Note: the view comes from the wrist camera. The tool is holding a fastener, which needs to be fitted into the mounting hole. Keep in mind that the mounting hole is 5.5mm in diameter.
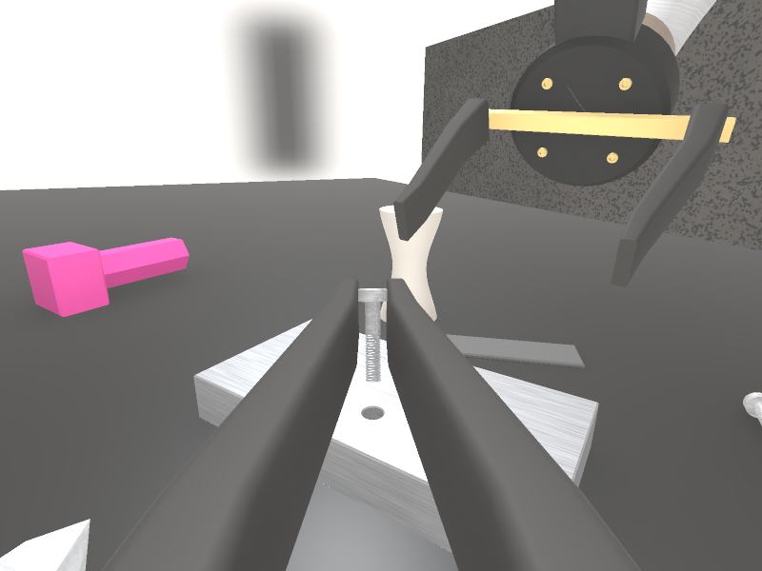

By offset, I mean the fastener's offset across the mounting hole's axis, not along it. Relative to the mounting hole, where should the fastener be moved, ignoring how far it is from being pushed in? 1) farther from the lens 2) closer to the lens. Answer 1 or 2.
1

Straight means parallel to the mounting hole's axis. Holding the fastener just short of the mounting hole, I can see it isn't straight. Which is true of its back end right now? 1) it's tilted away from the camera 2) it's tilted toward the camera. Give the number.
1

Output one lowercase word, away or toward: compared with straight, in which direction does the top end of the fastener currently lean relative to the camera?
away

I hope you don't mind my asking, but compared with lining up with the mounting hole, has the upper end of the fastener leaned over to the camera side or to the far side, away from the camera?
Far side
